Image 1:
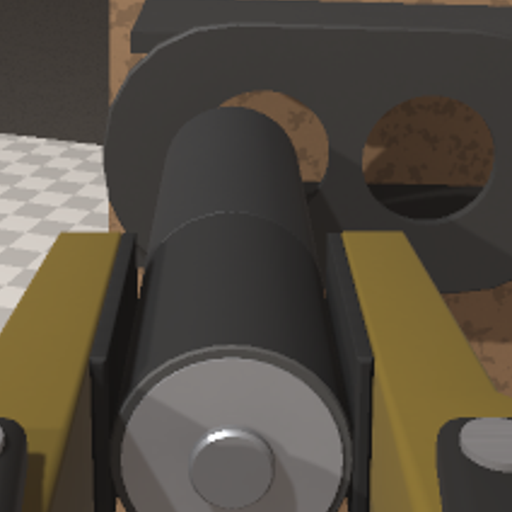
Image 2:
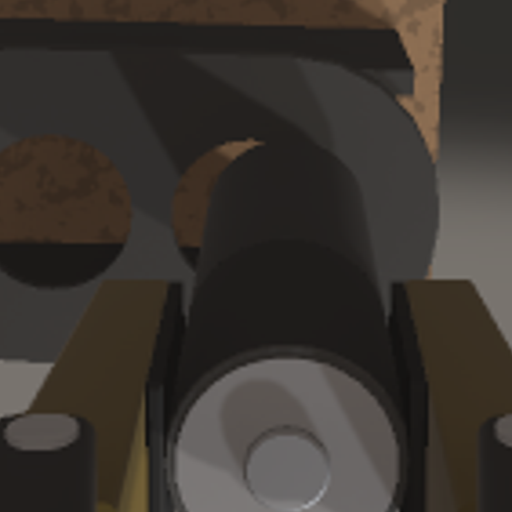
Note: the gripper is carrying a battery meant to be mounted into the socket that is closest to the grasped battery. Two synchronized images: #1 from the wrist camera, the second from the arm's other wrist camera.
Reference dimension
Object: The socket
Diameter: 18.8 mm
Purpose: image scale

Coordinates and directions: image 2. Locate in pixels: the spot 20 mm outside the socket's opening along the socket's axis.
x=245, y=272

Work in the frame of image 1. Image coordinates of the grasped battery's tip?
x=231, y=170

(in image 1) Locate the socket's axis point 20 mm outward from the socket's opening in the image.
x=267, y=209

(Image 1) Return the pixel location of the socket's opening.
x=262, y=156

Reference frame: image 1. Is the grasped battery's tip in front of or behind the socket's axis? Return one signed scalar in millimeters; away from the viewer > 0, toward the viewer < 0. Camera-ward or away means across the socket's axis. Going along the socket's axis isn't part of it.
1

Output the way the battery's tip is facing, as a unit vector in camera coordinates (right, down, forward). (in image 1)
[0.00, -0.19, 0.98]

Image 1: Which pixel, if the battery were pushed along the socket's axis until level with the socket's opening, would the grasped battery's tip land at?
x=231, y=164

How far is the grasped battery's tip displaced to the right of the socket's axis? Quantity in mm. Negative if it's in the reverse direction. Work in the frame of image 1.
-4

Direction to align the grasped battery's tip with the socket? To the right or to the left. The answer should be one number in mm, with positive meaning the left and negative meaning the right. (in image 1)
-4

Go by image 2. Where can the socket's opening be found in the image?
x=250, y=218

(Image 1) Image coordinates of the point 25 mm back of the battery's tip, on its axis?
x=231, y=244

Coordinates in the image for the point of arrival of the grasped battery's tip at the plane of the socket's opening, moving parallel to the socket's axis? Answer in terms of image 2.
x=286, y=209

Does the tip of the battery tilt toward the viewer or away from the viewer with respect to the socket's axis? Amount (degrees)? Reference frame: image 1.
0°

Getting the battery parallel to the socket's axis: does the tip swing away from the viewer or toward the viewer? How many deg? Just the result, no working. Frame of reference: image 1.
0°

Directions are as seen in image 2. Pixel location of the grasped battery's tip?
x=286, y=215

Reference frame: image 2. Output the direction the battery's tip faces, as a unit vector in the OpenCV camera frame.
[0.00, -0.16, 0.99]

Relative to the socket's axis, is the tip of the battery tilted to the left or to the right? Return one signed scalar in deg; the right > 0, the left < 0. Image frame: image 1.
0

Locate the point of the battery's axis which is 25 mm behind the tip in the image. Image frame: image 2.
x=286, y=286

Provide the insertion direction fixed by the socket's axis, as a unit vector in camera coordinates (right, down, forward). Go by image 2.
[0.00, -0.16, 0.99]
